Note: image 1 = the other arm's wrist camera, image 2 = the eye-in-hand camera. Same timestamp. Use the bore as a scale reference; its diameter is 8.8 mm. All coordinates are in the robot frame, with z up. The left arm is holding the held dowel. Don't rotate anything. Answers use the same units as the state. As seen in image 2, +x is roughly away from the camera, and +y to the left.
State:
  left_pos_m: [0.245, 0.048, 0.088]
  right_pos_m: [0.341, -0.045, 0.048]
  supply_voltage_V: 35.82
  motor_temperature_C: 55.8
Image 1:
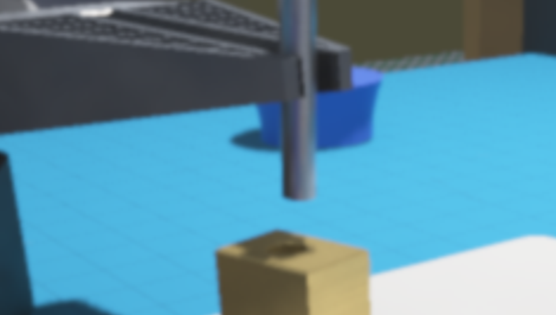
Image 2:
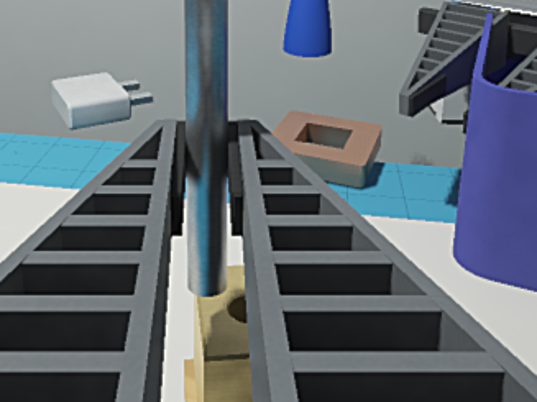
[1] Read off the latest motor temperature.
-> 55.8 C
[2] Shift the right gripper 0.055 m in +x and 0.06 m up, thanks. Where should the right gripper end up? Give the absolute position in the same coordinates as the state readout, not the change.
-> [0.396, -0.045, 0.108]
